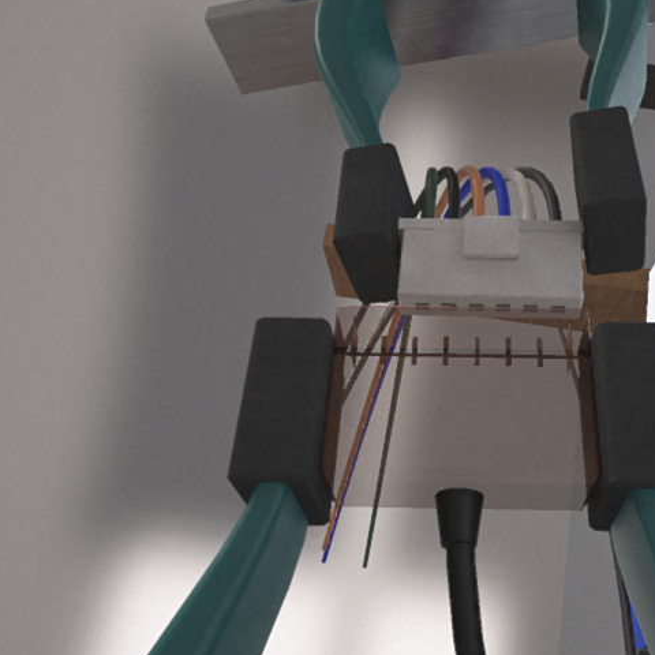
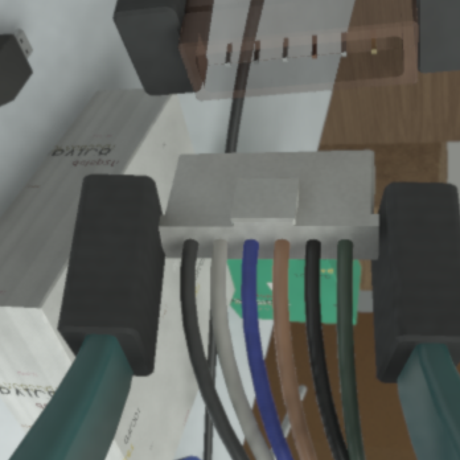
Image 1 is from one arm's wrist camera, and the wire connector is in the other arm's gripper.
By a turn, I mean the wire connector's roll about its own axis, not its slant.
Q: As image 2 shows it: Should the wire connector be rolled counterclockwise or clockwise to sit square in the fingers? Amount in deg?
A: clockwise, 8.3°
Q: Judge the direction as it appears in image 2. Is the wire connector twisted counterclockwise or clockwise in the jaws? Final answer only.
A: counterclockwise
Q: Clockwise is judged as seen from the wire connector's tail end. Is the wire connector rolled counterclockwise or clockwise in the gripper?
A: counterclockwise
